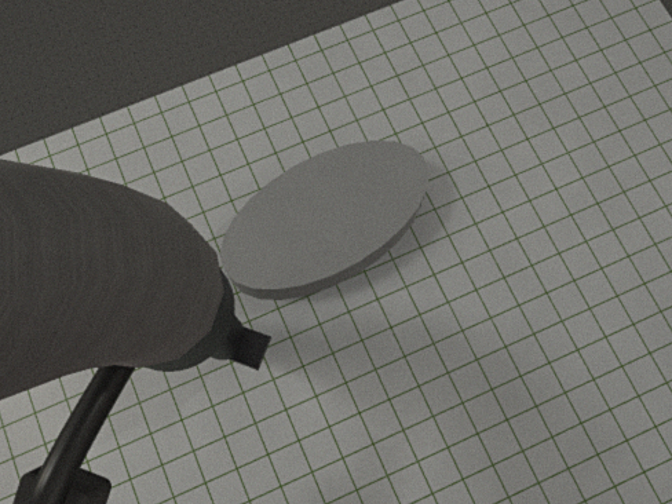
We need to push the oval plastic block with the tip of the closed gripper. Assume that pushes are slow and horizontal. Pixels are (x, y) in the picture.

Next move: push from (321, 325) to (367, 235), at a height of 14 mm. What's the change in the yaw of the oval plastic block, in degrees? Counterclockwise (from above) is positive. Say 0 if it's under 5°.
17
